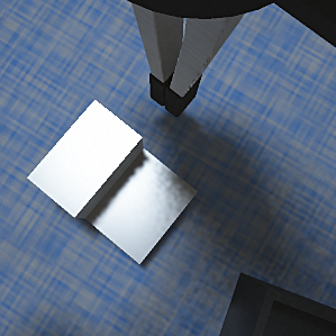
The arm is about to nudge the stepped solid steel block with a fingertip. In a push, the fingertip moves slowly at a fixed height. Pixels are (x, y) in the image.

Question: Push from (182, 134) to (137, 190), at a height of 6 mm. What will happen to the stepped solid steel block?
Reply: It slides, and turns clockwise by about 20° (seen from above).

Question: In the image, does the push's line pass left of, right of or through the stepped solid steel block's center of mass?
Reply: Right of it
